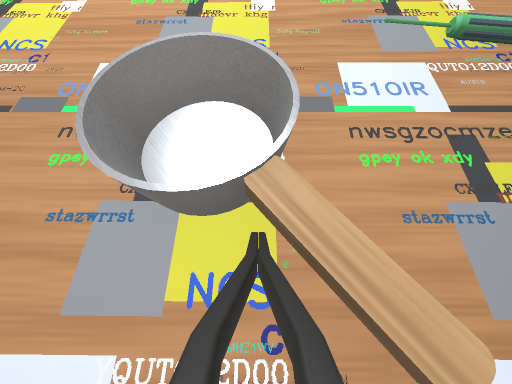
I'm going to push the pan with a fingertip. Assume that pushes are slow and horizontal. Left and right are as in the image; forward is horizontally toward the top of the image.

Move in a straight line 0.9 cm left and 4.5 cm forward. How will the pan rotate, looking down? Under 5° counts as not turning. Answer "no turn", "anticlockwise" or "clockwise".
anticlockwise
